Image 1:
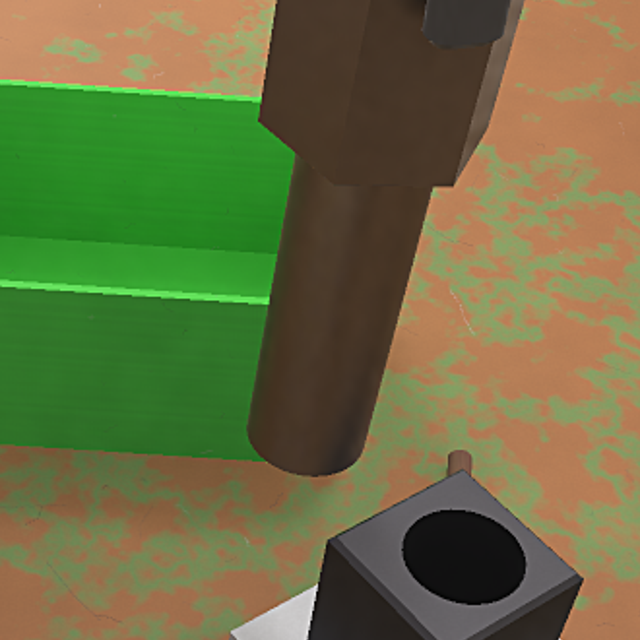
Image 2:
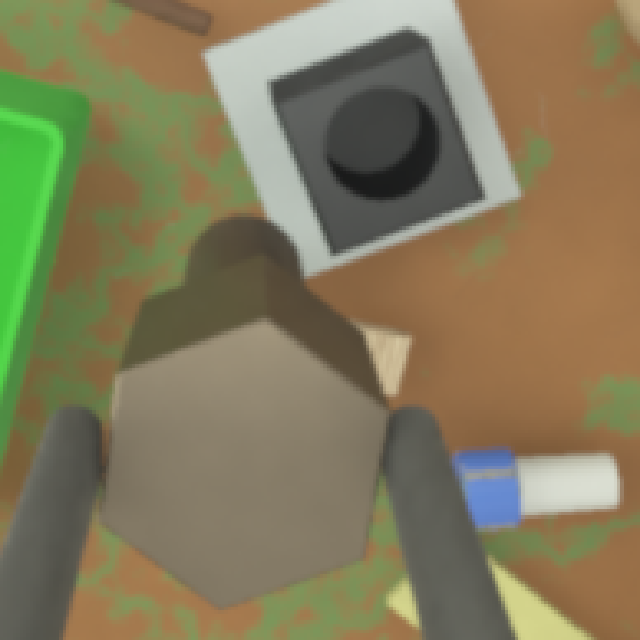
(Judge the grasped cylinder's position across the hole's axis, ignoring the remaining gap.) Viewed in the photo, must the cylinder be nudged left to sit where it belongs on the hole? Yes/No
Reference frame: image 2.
No
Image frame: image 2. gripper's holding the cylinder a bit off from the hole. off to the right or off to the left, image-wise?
to the left
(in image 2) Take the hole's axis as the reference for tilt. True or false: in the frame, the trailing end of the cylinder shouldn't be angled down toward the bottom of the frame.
False
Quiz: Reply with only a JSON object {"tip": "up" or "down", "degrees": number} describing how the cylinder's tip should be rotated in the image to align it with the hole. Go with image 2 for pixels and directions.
{"tip": "up", "degrees": 2}
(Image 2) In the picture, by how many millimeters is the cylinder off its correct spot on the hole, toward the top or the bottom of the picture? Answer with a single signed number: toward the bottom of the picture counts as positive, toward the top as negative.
+29.1 mm
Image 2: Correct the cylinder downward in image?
No
